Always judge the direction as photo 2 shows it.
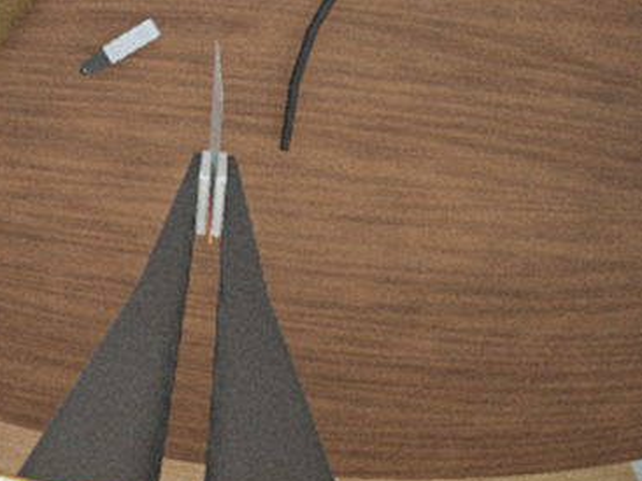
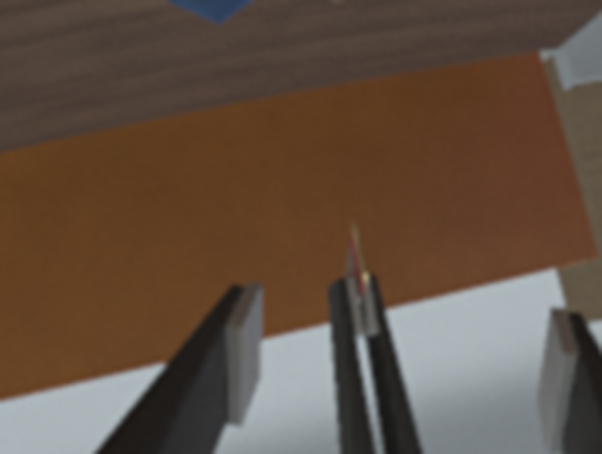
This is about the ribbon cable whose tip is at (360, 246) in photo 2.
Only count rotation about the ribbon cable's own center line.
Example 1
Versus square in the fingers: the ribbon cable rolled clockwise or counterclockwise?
clockwise
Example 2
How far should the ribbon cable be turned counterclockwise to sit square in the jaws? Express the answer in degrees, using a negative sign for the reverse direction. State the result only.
6.4
